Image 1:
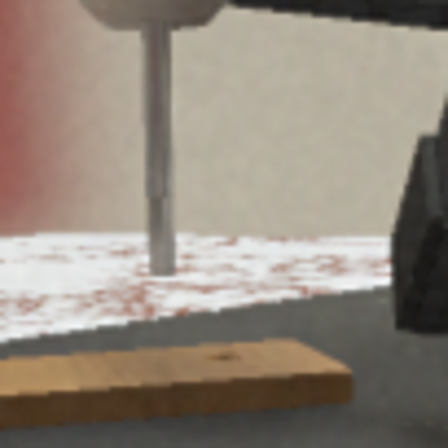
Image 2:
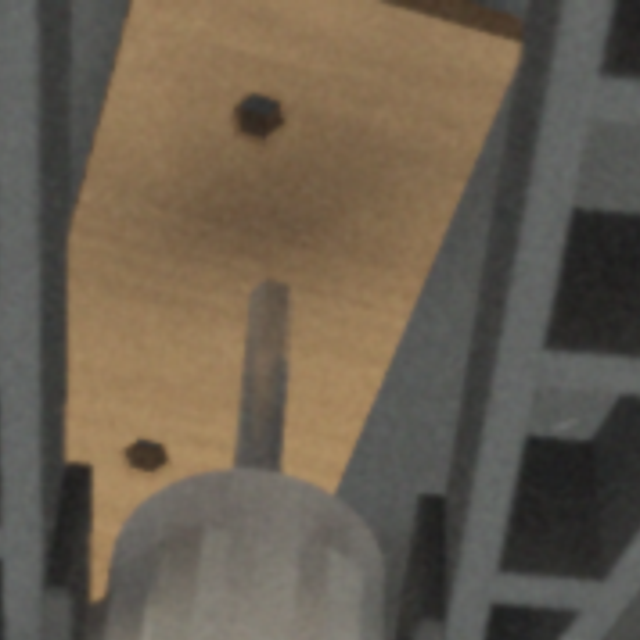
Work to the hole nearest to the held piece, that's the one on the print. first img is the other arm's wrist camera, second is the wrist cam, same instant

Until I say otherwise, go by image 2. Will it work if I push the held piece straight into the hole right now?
Not yet. Shift the held piece 2 mm to the left and 9 mm toward the viewer. Then slide it straight in.
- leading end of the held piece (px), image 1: (162,275)
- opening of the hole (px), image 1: (222,357)
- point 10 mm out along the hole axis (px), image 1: (219,282)
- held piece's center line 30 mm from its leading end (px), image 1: (156,37)
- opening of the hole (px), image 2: (259,119)
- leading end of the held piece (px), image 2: (272,296)
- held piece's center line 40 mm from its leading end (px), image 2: (242,629)
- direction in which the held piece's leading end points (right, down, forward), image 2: [0.06, -0.75, 0.66]
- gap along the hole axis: 12 mm
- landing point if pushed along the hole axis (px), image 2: (277,213)
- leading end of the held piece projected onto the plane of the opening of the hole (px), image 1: (166,365)
